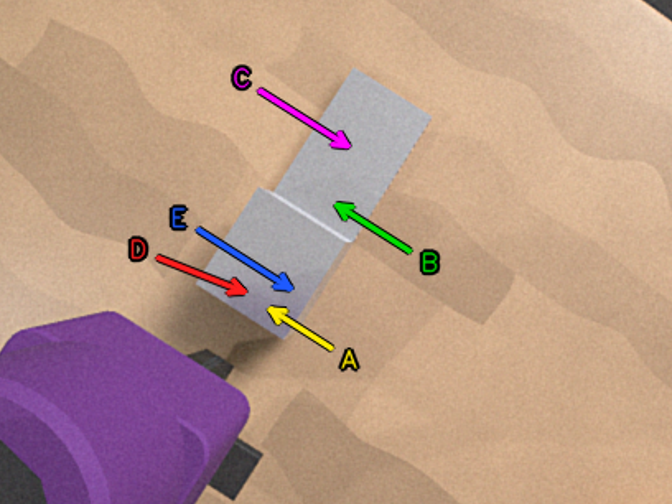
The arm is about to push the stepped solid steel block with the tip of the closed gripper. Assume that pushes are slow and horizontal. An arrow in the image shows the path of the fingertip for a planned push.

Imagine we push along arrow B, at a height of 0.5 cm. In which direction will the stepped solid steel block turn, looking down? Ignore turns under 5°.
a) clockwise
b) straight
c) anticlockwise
c
